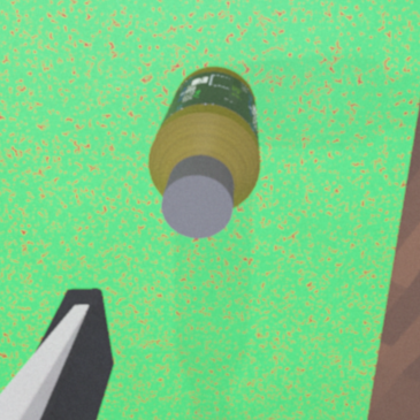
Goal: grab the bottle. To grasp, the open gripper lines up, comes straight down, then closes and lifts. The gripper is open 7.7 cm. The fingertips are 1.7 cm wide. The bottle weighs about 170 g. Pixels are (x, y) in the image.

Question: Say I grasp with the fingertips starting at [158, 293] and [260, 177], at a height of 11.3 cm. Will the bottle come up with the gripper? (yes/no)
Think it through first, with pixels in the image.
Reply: Way in: clear.
The fingers overlap it by 2.3 cm from their tips.
They only catch its edge, so the first finger pushes it aside.
Answer: no
